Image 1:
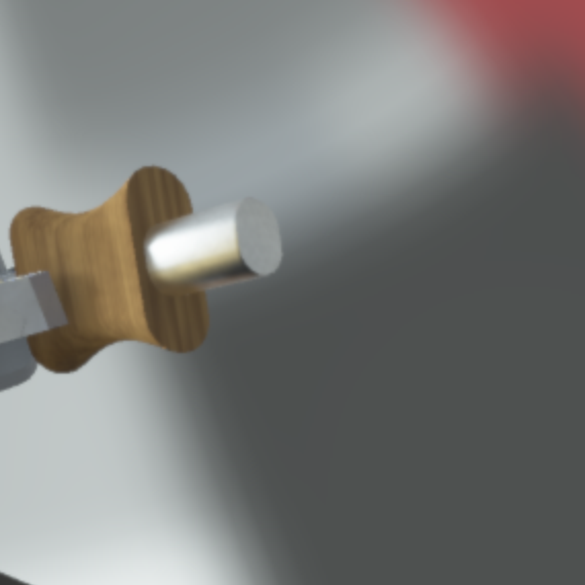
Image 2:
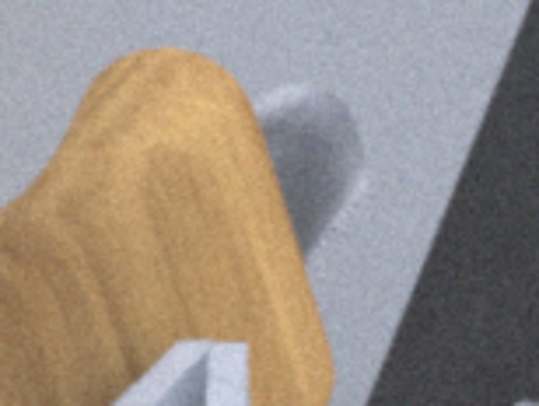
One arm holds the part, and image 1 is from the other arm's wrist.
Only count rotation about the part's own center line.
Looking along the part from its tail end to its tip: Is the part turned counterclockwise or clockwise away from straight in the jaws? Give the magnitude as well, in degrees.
counterclockwise, 13.7°
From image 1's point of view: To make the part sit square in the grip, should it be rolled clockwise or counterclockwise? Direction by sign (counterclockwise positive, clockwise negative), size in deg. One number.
13.7
